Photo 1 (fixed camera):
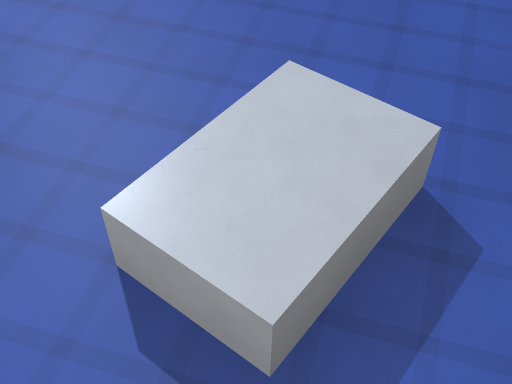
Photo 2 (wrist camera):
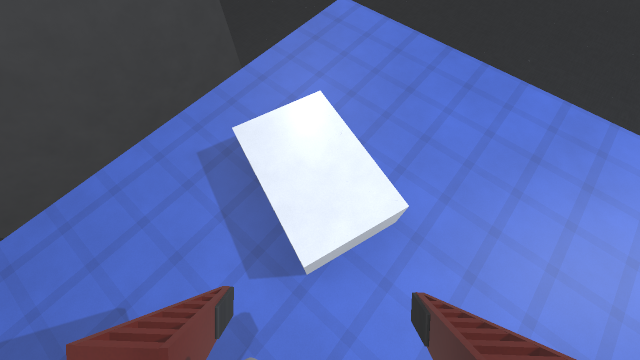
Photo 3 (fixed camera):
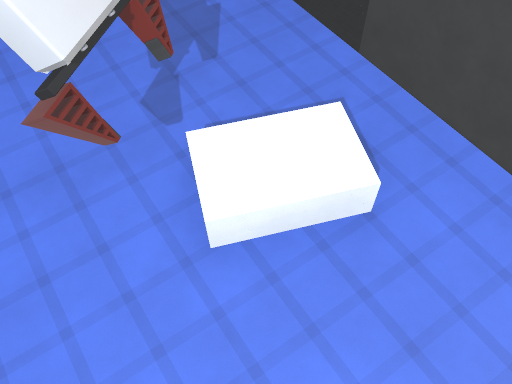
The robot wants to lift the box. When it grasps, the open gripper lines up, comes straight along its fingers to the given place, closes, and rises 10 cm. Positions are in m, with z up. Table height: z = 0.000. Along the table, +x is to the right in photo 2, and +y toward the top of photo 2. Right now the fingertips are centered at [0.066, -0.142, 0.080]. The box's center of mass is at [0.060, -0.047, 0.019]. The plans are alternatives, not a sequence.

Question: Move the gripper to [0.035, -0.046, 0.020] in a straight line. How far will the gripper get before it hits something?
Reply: About 0.078 m

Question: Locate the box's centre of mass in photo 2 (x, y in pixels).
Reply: [314, 175]

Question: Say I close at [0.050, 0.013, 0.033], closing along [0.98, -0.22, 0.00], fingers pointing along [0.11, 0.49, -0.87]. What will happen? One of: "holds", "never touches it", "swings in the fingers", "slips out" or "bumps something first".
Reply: slips out

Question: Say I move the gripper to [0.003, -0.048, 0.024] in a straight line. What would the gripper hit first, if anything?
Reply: The box

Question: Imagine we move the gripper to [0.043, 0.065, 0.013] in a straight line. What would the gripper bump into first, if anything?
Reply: The box
